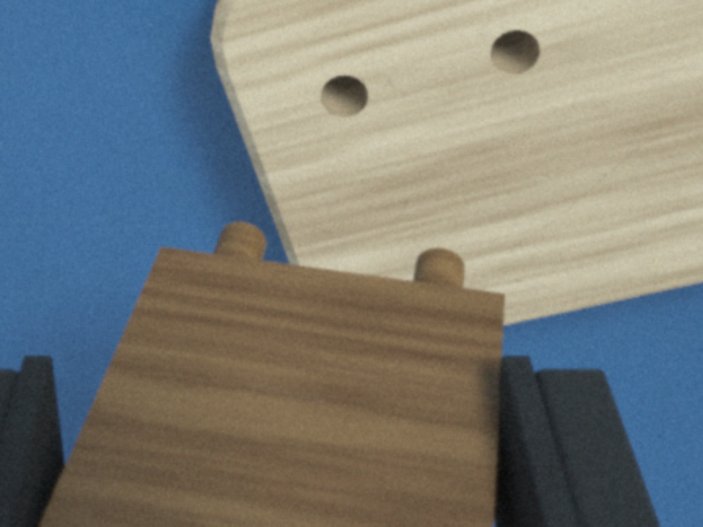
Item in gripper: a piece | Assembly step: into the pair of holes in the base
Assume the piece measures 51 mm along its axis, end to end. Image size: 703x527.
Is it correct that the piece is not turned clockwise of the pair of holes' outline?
No
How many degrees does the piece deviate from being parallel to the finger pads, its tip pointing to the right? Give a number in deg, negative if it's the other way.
12
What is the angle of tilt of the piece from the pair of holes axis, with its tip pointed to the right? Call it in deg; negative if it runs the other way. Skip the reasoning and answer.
10
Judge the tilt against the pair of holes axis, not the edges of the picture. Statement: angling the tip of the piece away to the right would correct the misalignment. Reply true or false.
false
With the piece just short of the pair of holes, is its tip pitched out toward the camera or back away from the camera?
Out toward the camera
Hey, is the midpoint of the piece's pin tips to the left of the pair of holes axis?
Yes
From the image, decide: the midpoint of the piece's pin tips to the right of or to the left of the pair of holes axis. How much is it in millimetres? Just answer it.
11.5 mm left
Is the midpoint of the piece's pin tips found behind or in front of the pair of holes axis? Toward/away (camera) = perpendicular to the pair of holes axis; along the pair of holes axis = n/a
Behind
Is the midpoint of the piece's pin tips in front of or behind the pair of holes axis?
Behind
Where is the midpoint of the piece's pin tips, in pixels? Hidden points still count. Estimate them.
(341, 249)
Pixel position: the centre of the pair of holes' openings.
(428, 74)
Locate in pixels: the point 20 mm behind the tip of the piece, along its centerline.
(306, 396)
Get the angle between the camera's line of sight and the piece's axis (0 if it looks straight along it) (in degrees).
42
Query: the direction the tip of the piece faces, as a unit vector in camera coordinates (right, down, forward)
[0.20, -0.52, 0.83]
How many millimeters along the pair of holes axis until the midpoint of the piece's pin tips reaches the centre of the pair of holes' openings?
22.3 mm
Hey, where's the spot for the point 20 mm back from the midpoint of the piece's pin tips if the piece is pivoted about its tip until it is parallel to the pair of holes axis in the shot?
(343, 380)
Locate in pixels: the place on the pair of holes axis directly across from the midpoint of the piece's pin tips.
(446, 172)
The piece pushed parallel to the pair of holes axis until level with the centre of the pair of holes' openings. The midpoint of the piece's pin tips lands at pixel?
(339, 143)
